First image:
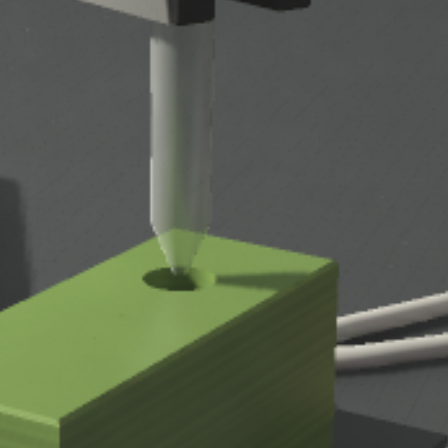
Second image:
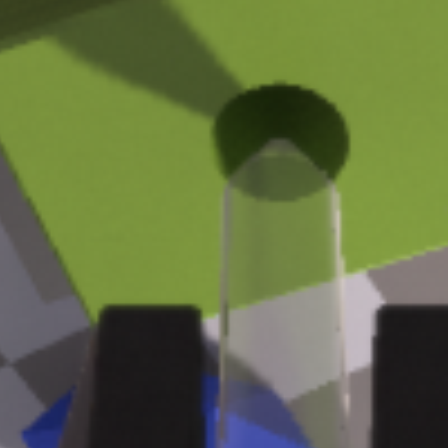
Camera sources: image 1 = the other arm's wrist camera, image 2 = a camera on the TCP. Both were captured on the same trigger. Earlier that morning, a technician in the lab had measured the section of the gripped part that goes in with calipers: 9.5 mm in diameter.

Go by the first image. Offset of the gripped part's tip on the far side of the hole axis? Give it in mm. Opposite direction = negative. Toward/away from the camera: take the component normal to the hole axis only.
0

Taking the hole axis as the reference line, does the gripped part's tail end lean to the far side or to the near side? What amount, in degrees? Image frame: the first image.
1° to the near side

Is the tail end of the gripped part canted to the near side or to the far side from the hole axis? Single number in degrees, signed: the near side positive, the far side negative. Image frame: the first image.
1

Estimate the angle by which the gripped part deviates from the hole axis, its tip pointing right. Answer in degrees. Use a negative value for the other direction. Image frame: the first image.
0

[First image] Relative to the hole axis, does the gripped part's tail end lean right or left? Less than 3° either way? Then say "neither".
neither

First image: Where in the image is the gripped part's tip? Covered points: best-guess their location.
(179, 272)

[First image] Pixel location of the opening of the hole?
(179, 278)

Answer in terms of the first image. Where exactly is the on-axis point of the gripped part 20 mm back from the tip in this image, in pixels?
(181, 152)

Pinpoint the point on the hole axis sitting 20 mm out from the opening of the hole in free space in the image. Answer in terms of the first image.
(179, 158)

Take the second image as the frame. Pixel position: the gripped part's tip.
(279, 149)

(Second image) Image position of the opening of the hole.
(279, 143)

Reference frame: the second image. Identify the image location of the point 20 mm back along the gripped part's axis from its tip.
(281, 284)

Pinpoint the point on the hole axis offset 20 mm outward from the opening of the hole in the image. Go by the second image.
(279, 282)

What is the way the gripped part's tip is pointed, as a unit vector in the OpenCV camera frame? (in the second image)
[-0.01, -0.57, 0.82]

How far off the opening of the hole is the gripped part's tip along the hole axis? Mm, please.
1 mm

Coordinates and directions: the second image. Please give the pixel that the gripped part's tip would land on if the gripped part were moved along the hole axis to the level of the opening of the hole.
(279, 142)

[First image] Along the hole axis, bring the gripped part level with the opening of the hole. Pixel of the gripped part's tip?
(179, 278)
